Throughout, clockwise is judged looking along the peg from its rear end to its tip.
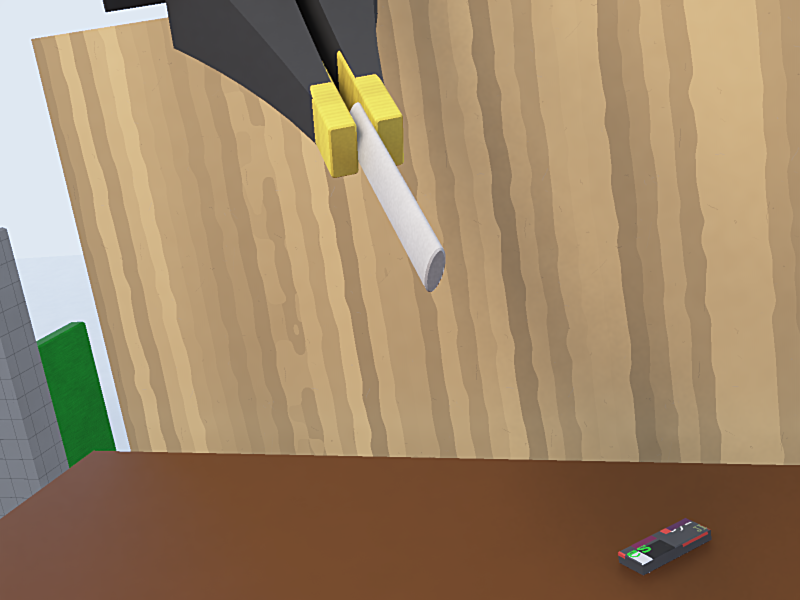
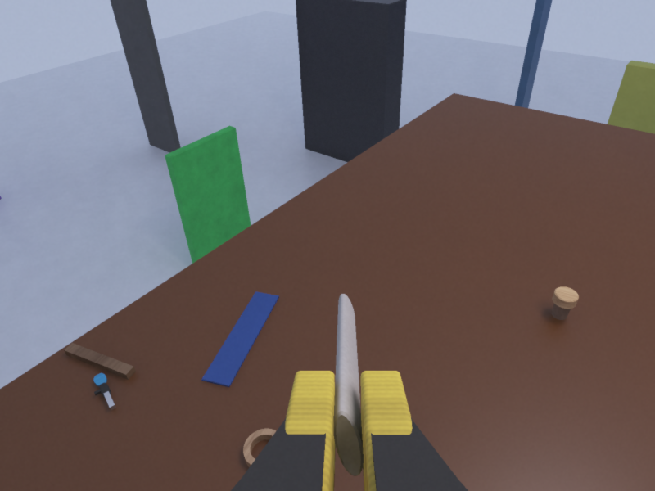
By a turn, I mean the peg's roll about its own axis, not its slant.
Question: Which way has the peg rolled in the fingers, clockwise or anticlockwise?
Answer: anticlockwise
